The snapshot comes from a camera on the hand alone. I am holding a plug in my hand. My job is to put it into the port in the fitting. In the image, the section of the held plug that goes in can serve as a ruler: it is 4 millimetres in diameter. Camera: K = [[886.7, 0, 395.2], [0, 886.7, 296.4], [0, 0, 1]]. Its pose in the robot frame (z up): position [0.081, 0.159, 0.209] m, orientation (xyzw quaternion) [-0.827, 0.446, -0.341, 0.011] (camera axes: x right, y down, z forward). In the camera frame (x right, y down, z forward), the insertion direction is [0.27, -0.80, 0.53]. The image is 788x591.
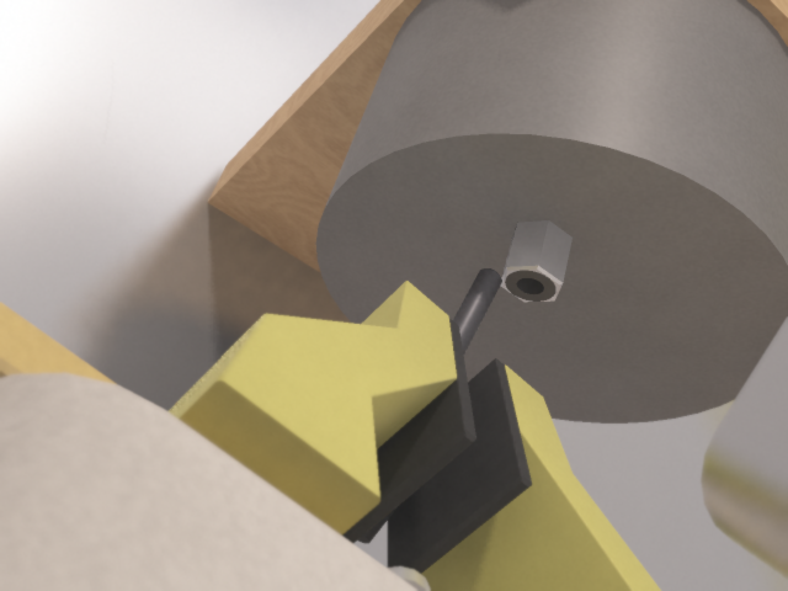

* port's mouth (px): (530, 286)
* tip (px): (492, 274)
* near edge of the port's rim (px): (532, 278)
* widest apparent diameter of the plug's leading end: 18 px
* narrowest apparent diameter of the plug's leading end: 9 px
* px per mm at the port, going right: 6.4

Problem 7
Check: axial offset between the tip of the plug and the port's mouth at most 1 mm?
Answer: yes
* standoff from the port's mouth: 0 mm
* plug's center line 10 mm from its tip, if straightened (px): (478, 326)
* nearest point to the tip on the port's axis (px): (529, 288)

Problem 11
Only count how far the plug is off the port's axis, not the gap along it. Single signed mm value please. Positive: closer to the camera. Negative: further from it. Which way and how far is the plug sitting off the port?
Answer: 1

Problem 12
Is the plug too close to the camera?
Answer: Yes.

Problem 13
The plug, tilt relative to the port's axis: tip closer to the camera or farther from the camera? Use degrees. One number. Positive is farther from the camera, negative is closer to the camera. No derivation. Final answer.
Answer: -2

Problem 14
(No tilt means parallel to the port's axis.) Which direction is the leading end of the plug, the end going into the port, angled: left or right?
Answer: right

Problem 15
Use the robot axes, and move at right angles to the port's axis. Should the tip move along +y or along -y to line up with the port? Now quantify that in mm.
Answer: 6 mm -y

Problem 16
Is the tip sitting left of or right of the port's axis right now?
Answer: left

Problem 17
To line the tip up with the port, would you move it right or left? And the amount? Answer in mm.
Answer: 6 mm right

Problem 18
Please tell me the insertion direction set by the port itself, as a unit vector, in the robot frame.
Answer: [0.99, 0.13, 0.00]

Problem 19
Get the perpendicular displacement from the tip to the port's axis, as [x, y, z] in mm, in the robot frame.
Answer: [0.8, -5.9, 2.4]
